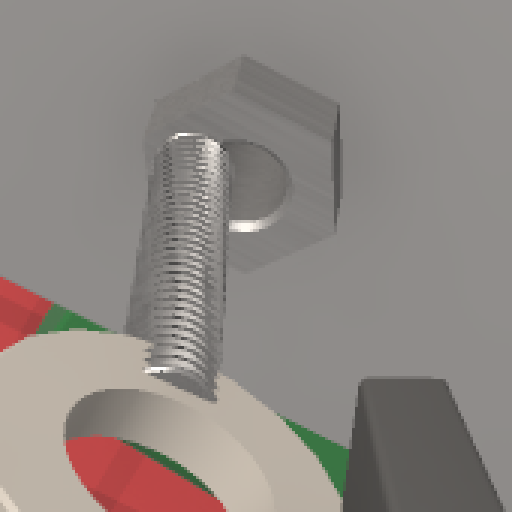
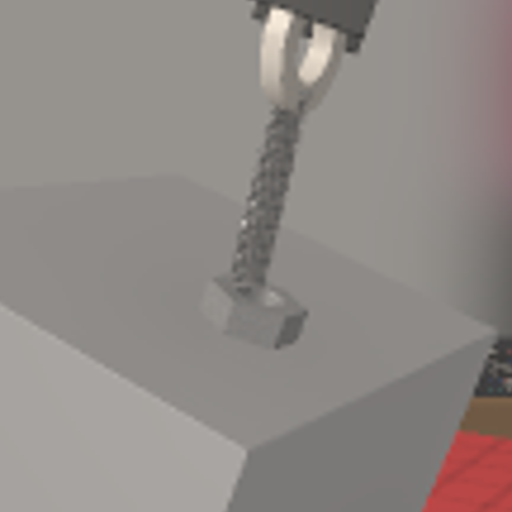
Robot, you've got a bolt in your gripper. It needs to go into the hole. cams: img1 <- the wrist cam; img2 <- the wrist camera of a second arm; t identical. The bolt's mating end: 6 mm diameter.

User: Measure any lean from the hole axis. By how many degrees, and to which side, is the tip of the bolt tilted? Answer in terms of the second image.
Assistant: 6° to the right

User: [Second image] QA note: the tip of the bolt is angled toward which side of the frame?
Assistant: Right

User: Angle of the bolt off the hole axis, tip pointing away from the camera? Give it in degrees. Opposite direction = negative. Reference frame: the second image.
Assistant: -7

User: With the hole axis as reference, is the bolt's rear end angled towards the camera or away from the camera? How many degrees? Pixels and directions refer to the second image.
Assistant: away, 7°

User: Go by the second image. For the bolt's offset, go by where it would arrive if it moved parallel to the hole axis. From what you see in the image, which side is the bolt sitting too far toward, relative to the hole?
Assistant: The left

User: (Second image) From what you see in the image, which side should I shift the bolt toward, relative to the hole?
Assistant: The right

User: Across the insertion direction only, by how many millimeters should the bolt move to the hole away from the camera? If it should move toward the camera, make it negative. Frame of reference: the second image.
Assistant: +3.3 mm
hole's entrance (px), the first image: (238, 186)
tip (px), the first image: (192, 166)
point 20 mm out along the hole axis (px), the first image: (192, 354)
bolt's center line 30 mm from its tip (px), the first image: (165, 408)
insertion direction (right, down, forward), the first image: [0.23, -0.56, 0.79]
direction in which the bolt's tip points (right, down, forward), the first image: [0.11, -0.49, 0.86]
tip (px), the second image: (245, 284)
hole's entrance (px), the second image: (259, 294)
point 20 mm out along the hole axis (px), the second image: (302, 174)
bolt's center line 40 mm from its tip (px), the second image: (309, 25)
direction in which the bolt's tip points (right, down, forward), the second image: [-0.23, 0.97, 0.10]
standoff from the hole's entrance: 1.8 mm
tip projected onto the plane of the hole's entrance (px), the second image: (242, 295)
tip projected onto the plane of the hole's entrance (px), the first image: (196, 153)

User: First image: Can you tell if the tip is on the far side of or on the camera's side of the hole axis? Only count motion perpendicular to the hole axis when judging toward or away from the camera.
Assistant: camera's side

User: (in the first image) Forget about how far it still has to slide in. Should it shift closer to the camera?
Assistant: No
